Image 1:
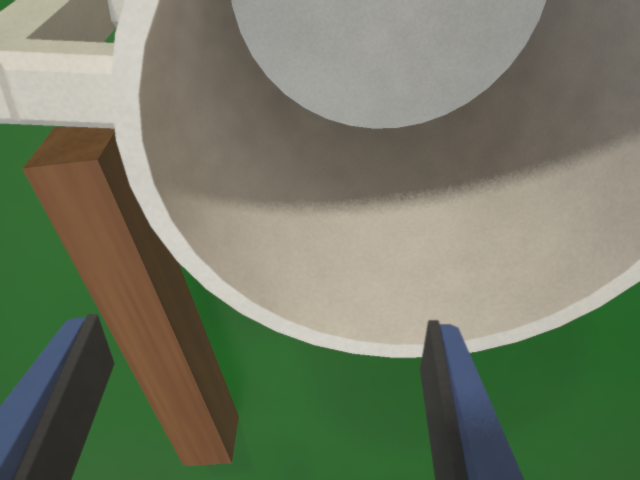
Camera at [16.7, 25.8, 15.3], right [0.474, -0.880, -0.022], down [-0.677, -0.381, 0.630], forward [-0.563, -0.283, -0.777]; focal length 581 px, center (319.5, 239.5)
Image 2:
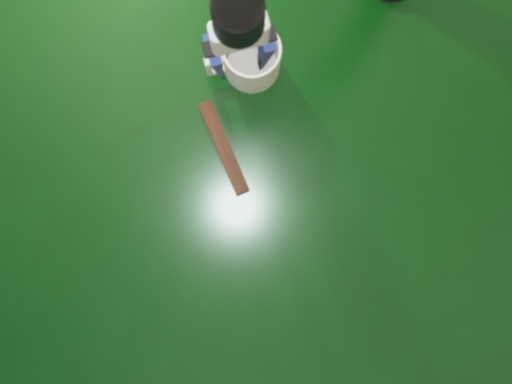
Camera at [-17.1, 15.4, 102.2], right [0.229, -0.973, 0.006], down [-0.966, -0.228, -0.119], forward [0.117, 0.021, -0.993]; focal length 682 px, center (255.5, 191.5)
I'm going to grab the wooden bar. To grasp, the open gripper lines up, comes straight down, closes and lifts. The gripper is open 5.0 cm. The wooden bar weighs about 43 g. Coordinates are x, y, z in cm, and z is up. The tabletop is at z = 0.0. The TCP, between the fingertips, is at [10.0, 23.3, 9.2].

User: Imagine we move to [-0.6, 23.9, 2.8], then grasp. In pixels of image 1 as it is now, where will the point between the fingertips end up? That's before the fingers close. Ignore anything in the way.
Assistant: [138, 373]

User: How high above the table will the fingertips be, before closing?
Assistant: 2.8 cm

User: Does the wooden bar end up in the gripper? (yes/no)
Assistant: no

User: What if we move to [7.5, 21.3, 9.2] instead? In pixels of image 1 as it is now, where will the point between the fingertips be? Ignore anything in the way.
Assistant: [308, 452]

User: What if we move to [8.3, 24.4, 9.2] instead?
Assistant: [166, 380]

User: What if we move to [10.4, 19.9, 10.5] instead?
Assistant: [470, 465]

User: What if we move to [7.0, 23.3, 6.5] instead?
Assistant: [219, 328]
